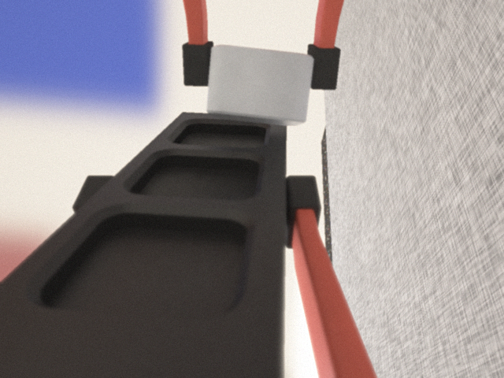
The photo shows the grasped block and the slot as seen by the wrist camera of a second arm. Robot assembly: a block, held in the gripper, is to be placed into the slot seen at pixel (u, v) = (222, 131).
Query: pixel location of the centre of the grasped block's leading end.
(255, 120)
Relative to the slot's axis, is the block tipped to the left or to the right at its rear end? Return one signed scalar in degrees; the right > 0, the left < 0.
5
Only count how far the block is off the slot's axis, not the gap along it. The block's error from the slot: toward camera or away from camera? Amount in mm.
Toward camera, 13 mm.
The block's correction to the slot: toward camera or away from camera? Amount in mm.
Away from camera, 13 mm.
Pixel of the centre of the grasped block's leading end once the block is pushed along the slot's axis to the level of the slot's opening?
(254, 140)
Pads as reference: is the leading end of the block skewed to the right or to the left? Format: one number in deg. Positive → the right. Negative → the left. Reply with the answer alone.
-4
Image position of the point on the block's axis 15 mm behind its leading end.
(259, 83)
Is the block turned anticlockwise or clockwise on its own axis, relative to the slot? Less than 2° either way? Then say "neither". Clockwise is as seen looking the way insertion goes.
Anticlockwise
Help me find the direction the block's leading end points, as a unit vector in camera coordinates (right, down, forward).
[-0.10, 0.99, 0.12]
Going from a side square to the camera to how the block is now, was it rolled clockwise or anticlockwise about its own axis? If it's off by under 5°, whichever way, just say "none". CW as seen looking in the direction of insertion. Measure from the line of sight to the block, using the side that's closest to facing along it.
none
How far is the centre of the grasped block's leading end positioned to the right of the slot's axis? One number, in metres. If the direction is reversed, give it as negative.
0.014
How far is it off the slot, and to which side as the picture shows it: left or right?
14 mm to the right
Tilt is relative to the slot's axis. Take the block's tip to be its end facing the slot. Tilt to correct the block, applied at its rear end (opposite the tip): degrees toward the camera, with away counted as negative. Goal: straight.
17°
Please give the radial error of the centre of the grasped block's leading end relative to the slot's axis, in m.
0.020
